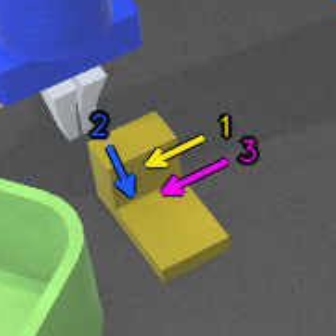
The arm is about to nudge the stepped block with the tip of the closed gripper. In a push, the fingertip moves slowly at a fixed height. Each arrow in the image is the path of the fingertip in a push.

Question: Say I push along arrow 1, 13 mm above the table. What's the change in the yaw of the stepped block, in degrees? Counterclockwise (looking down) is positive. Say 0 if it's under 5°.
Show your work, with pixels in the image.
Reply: The push goes from (201, 138) to (148, 164).
In the image, it goes mostly left.
The center of mass is at (149, 189). Projected to the push's height, it's at (150, 194).
The push's line passes above the center of mass.
Pushing left, above the center of mass, turns it counterclockwise.
Answer: 19
